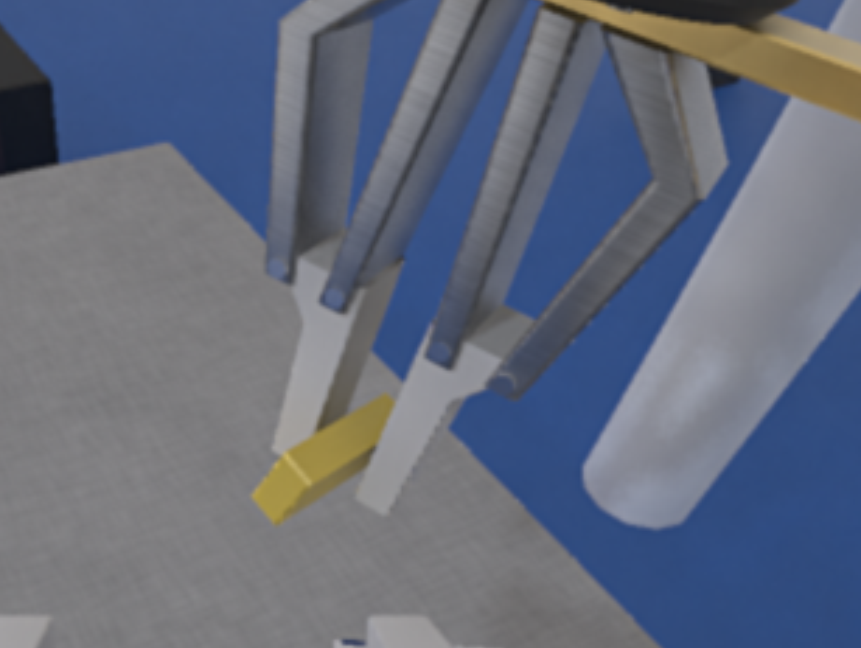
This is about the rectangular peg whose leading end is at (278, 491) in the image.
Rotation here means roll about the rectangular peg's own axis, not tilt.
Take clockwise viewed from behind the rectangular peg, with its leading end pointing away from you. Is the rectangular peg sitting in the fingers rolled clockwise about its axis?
No
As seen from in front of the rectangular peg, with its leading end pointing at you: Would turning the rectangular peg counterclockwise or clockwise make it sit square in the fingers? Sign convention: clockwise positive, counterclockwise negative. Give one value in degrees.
-16
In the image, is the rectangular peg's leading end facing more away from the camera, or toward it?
Toward
